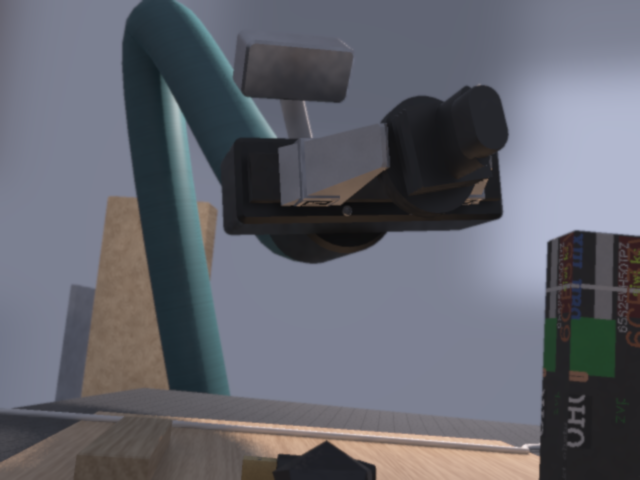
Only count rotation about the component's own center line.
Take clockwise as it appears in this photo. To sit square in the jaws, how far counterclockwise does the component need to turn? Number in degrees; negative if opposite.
-8
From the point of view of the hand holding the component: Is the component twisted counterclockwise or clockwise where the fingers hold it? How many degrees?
8° clockwise
